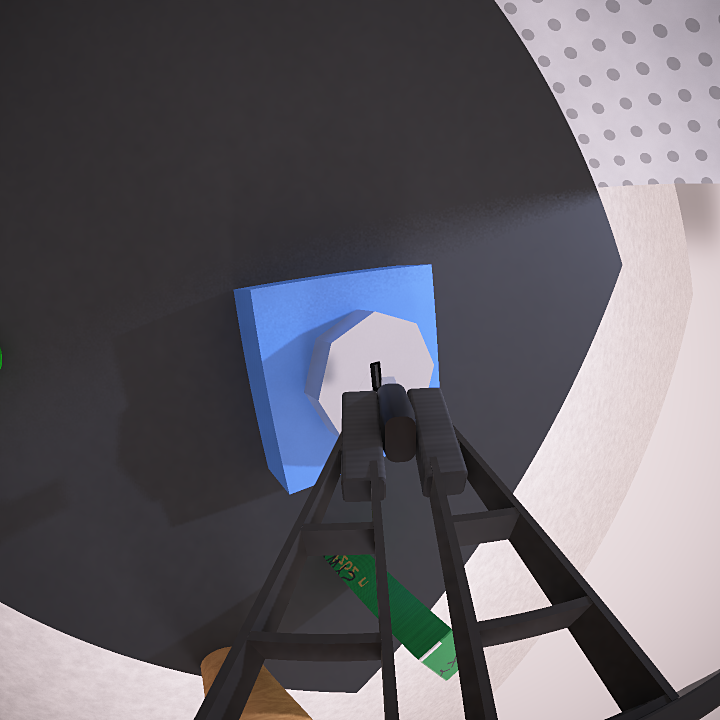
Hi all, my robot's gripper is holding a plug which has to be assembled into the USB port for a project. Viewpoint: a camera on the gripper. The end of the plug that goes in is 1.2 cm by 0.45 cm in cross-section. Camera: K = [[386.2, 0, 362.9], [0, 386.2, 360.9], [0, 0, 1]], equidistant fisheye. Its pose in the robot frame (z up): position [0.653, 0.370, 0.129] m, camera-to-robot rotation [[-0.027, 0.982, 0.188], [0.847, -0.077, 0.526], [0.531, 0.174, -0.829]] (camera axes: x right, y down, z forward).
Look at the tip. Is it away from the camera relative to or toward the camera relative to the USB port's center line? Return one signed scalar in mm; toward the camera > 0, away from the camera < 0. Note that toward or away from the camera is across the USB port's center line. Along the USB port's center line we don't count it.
+8.4

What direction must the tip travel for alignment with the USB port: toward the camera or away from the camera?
away

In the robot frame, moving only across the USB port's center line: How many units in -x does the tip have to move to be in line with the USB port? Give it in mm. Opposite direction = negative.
+0.3

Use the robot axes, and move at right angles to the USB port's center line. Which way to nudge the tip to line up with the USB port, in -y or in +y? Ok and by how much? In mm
+y, 9.3 mm

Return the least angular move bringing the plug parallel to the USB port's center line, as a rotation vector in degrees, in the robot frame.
[-31, -3, 0]

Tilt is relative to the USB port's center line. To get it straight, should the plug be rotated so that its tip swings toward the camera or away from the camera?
Toward the camera

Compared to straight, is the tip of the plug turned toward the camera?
No

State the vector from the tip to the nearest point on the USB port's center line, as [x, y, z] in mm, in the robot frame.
[-0.3, 9.3, 0.0]

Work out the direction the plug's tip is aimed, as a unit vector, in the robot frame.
[-0.05, 0.51, -0.86]

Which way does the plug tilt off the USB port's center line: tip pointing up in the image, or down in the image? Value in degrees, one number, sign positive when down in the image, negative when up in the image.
-15

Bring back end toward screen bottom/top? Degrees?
Toward screen top, 15°
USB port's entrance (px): x=376, y=377
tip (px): x=388, y=393
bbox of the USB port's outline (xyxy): [369, 360, 382, 393]
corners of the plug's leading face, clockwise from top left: x=381, y=376, x=394, y=376, x=395, y=409, x=382, y=409
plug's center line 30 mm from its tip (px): x=397, y=428
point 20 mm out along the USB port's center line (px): x=407, y=388
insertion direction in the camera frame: [-0.53, -0.17, 0.83]
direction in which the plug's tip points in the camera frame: [-0.02, -0.24, 0.97]
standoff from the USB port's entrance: 21.1 mm
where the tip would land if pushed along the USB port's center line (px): x=356, y=380
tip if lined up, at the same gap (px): x=409, y=389
